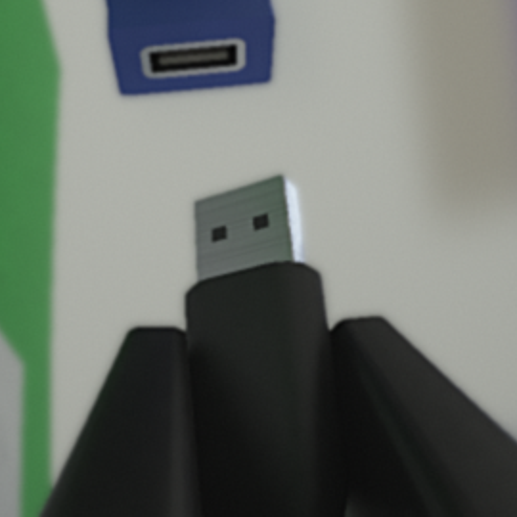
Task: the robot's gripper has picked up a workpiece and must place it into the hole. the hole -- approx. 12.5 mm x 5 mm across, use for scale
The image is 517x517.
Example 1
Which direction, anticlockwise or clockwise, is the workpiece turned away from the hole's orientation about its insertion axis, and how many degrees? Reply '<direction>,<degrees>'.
anticlockwise,25

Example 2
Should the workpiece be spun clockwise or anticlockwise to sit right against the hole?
clockwise

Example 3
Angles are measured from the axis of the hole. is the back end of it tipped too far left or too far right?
left

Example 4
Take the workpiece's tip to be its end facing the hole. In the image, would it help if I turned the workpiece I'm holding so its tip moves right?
No

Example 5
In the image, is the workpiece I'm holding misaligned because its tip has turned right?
Yes

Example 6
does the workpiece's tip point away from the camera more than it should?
yes

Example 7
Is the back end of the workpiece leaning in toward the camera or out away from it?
toward

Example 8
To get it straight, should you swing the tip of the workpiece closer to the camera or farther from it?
closer

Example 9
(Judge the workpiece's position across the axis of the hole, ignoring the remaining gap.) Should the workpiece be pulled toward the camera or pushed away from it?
pushed

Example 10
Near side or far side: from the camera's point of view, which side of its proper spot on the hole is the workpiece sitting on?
Near side

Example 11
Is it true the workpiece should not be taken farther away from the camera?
No

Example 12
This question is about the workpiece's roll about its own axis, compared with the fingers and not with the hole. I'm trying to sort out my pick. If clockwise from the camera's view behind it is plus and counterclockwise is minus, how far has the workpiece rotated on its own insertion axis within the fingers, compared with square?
-30°

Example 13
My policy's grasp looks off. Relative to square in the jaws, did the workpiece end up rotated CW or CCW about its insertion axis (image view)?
CCW

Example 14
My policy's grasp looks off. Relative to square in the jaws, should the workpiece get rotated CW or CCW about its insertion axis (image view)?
CW

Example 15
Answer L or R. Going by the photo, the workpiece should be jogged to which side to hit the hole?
L

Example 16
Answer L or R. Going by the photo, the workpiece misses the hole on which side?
R

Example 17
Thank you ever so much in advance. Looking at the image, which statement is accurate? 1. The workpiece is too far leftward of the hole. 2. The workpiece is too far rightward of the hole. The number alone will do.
2
